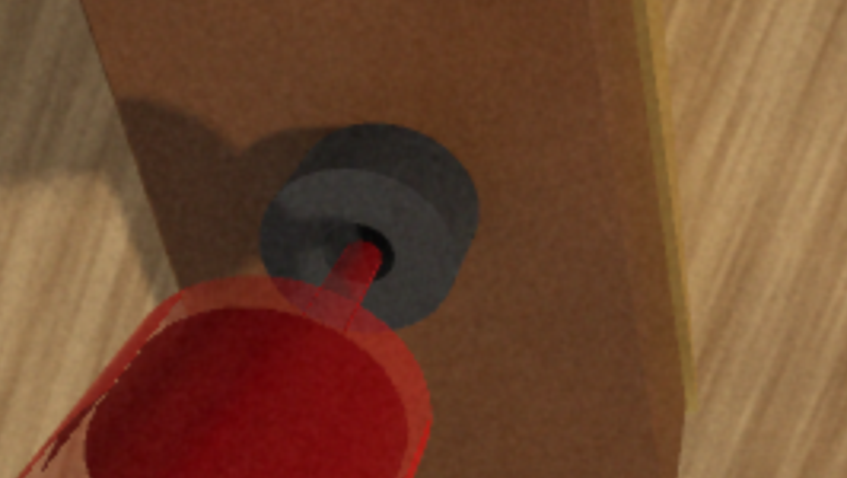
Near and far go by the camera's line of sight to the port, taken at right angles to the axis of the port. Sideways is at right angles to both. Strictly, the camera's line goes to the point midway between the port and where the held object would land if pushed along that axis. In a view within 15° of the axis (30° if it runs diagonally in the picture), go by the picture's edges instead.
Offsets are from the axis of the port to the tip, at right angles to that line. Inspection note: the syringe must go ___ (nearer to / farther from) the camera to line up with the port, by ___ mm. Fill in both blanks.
Farther from, 3.7 mm
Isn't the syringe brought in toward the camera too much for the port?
Yes
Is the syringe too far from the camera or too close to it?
Too close to the camera, by 3.7 mm.
